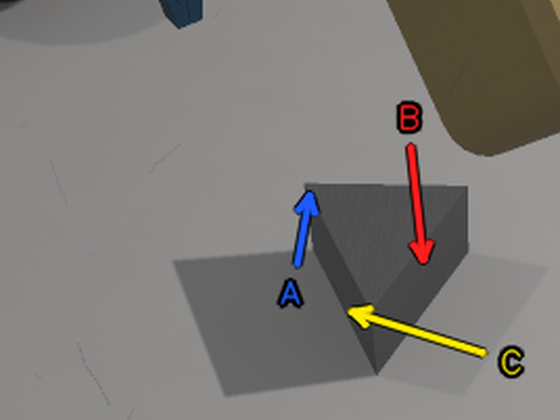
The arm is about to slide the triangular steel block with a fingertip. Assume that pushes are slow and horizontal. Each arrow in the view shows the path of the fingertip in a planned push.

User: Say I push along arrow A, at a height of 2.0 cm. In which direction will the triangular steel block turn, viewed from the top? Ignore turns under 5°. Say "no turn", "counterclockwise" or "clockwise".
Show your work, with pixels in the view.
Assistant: The push goes from [297, 264] to [309, 195].
In the view, it goes mostly up.
The center of mass is at [383, 257]. Projected to the push's height, it's at [381, 236].
The push's line passes left of the center of mass.
Pushing up, left of the center of mass, turns it clockwise.
Answer: clockwise
